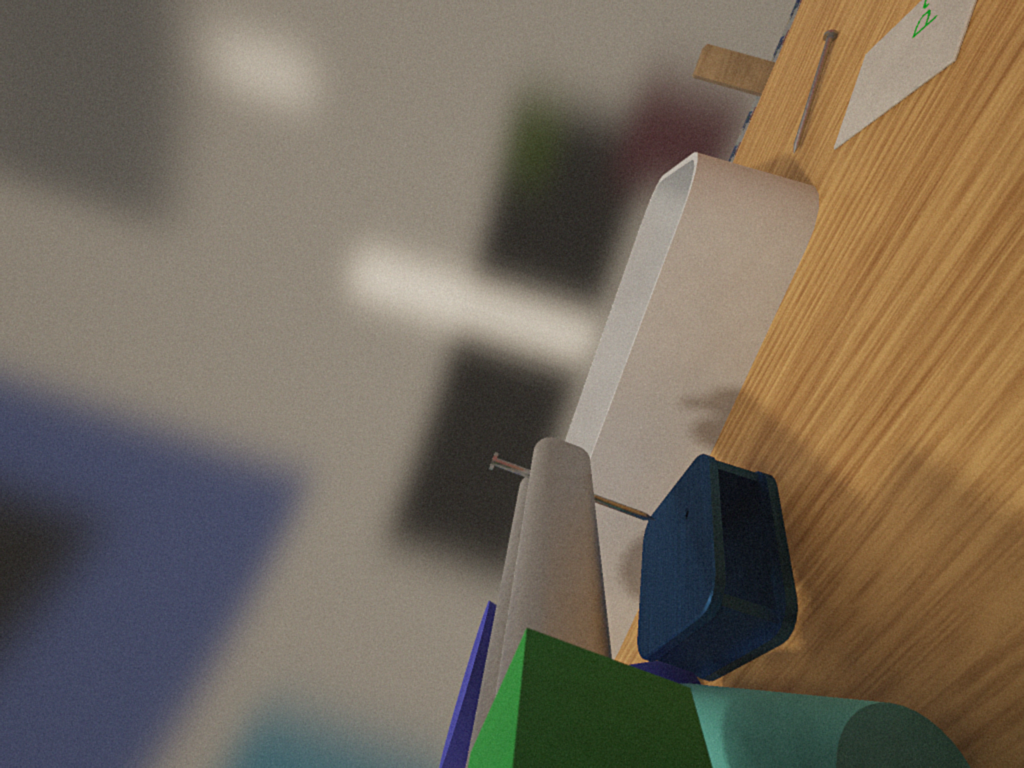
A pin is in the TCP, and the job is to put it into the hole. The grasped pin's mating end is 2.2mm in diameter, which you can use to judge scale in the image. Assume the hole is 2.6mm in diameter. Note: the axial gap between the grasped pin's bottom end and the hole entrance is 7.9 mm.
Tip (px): (655, 520)
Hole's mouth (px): (685, 514)
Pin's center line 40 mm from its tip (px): (518, 470)
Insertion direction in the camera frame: [0.95, 0.30, -0.05]
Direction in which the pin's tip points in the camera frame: [0.94, 0.34, -0.01]
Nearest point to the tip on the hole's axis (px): (658, 505)
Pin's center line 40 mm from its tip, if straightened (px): (516, 475)
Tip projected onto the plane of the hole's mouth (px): (683, 529)

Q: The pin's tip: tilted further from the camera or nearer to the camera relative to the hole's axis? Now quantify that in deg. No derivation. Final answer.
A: Further, 3 deg

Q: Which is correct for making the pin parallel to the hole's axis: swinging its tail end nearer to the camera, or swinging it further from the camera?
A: Further

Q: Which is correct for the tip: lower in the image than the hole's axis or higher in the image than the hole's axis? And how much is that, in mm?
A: Lower, 4.1 mm

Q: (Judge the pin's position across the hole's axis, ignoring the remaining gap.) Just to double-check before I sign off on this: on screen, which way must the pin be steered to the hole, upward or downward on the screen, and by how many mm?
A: Upward, 4.1 mm

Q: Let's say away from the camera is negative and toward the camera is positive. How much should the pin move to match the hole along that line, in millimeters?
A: -1.4 mm

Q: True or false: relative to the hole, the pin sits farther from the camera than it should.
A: False

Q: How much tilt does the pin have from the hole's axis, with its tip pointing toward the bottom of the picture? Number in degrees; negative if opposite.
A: 2

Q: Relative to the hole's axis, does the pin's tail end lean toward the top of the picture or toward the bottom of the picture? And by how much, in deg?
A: Up, 2 deg
